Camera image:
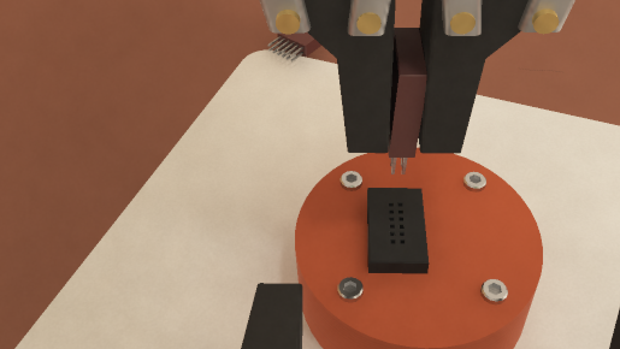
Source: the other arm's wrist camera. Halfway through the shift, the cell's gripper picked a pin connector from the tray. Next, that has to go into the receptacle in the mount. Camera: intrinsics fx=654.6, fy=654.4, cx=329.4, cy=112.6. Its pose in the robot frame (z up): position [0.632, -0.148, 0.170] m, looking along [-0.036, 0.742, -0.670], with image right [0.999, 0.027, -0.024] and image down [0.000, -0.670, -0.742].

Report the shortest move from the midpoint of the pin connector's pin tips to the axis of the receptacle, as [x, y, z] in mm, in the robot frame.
[1.2, -2.1, 0.0]

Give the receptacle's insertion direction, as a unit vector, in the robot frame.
[0.00, 0.00, -1.00]

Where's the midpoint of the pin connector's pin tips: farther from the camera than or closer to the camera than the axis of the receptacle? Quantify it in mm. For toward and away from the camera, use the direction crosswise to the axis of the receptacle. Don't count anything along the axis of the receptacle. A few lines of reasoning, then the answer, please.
Bottom at (395, 153), receptacle at (396, 222)
Gap along the axis ≈ 24.5 mm
Pushed straight in, it lands at (391, 216)
Its miss has a component of 5.6 px farther from the camera
Scale that way ≈ 2.89 px/mm
Offset = 5.6 / 2.89 = 1.9 mm
Answer: Farther, 1.9 mm

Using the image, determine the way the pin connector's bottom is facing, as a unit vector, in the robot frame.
[-0.05, 0.05, -1.00]

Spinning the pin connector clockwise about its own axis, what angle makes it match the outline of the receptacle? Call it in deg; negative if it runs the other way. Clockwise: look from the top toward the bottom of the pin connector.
3

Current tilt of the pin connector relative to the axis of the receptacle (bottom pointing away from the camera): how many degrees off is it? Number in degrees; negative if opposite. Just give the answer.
2

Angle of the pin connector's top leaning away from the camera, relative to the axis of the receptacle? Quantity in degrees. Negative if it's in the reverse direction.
-2

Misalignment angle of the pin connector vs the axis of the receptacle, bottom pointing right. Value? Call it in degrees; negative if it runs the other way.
-3

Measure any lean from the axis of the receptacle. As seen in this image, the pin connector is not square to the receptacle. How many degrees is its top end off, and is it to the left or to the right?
3 degrees, to the right

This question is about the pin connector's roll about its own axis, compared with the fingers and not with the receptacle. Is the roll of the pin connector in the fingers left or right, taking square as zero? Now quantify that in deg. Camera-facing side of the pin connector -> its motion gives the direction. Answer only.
Right, 2 deg

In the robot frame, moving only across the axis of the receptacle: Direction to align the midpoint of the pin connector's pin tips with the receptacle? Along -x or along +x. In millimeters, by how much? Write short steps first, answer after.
Move right ≈ 1.4 mm, along [1.00, -0.10, 0.00]
Move farther from the camera ≈ -2.0 mm, along [0.10, 1.00, 0.00]
x: 1.4 × 1.0 + -2.0 × 0.1 = 1.2 mm
Answer: +x, 1.2 mm

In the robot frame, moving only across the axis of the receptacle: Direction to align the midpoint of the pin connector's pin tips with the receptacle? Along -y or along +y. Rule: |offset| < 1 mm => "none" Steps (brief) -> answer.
Move right ≈ 1.4 mm, along [1.00, -0.10, 0.00]
Move farther from the camera ≈ -2.0 mm, along [0.10, 1.00, 0.00]
y: 1.4 × -0.1 + -2.0 × 1.0 = -2.1 mm
Answer: -y

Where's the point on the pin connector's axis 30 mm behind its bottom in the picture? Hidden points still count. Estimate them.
(408, 61)

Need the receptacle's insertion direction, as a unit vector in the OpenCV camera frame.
[0.02, 0.74, 0.67]

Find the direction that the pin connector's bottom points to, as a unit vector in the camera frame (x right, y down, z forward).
[-0.02, 0.71, 0.70]

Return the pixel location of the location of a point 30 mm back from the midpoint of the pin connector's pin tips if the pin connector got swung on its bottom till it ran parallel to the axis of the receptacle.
(401, 57)

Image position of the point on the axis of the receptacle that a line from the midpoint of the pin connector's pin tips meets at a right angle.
(401, 159)
